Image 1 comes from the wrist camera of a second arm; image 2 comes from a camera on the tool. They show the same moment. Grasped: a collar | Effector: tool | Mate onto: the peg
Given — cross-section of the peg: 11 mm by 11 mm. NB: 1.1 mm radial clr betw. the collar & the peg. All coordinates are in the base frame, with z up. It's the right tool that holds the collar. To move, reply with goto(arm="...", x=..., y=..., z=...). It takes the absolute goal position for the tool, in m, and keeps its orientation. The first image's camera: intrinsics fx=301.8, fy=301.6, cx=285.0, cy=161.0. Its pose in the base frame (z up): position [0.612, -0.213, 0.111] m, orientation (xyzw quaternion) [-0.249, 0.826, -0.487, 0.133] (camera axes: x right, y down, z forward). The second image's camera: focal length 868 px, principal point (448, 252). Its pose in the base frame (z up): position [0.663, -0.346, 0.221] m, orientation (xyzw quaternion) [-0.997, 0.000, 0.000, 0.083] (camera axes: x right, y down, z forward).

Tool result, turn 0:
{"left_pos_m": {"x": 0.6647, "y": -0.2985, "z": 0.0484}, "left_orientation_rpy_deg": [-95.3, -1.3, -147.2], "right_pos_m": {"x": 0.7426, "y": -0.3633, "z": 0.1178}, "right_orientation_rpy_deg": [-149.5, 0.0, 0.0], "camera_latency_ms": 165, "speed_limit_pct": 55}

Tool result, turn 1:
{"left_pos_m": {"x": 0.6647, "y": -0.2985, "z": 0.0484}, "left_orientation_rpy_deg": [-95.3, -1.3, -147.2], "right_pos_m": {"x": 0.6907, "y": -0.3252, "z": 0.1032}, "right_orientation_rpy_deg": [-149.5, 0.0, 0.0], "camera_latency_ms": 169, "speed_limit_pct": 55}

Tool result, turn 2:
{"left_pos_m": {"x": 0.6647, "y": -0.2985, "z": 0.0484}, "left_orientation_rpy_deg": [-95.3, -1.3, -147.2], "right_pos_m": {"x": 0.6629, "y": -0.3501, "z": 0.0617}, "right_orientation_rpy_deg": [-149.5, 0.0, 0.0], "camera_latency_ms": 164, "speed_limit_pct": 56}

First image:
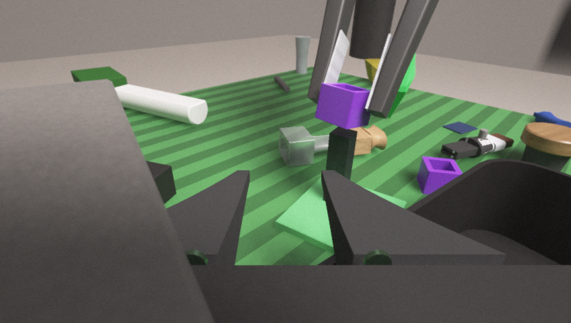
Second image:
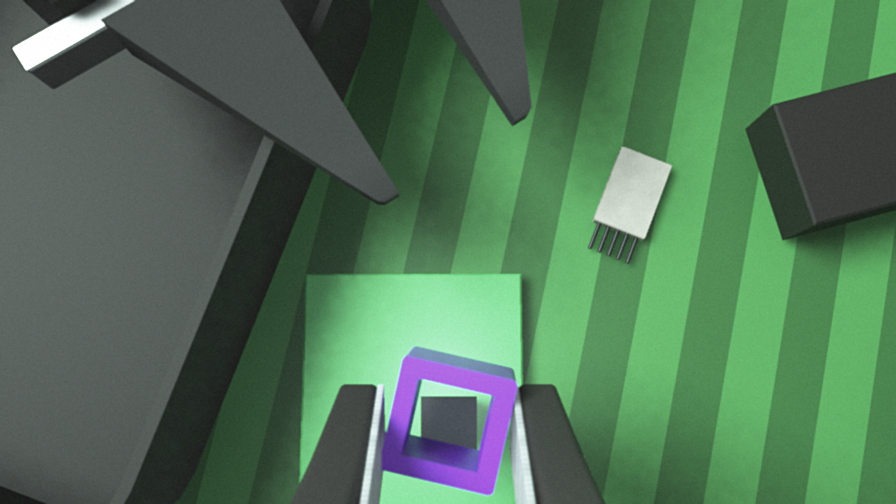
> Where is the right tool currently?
{"x": 0.6629, "y": -0.3501, "z": 0.0617}
